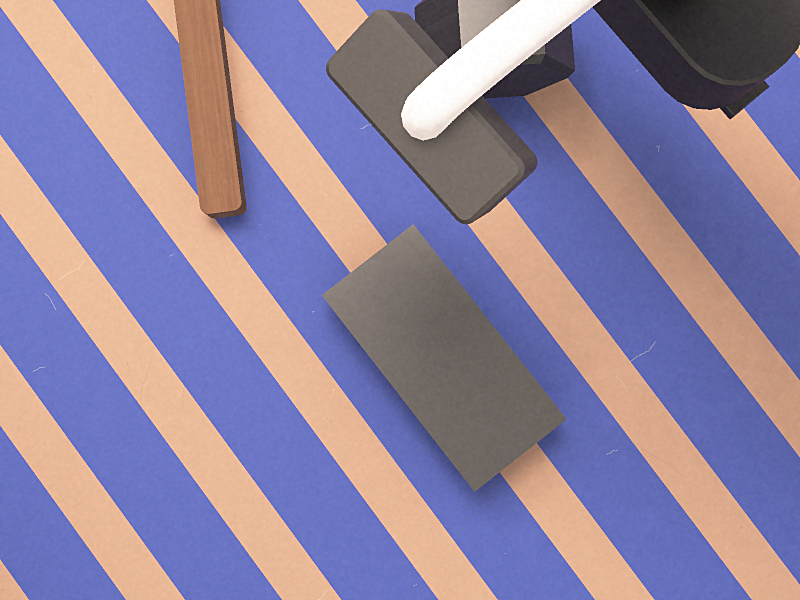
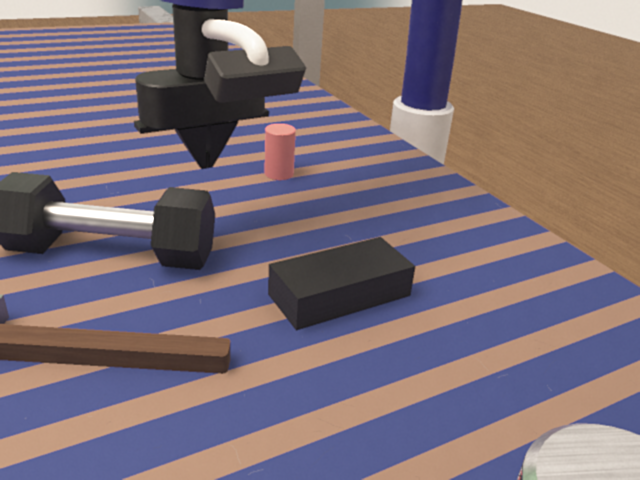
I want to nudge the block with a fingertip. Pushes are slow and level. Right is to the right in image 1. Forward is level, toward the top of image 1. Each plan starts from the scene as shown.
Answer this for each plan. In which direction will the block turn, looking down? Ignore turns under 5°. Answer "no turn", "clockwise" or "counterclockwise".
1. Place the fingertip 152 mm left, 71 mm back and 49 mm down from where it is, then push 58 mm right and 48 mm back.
no turn
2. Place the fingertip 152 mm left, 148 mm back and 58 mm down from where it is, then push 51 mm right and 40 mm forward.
clockwise
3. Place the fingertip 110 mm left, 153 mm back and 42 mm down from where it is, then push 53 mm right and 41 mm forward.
clockwise
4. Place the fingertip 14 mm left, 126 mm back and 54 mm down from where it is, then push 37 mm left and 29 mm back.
clockwise
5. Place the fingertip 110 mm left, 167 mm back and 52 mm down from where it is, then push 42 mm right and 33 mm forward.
no turn
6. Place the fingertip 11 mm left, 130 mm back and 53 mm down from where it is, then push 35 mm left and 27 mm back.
clockwise
